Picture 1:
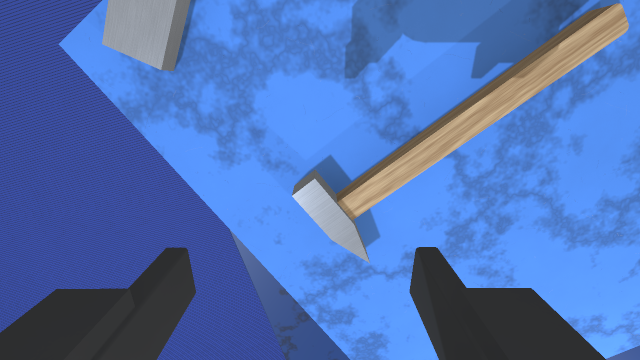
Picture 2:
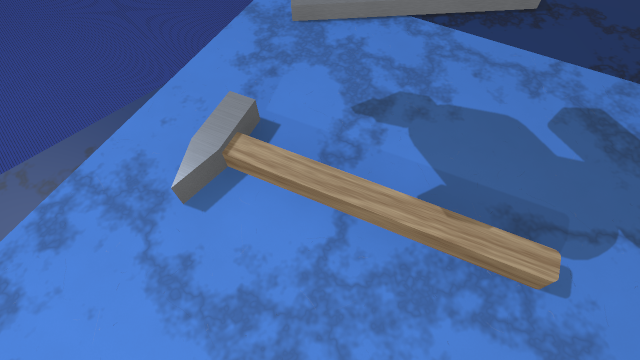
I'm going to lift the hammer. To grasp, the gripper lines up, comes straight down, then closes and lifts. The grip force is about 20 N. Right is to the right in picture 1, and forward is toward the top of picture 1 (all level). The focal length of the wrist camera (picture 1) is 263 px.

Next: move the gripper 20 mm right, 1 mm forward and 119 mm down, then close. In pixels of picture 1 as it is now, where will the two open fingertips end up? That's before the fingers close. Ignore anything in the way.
(286, 169) and (387, 169)

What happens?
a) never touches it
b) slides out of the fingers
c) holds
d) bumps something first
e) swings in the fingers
d

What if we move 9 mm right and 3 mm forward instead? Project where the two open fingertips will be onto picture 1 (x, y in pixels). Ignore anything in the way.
(218, 262) and (438, 262)

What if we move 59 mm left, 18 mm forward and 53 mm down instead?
(121, 176) and (272, 176)
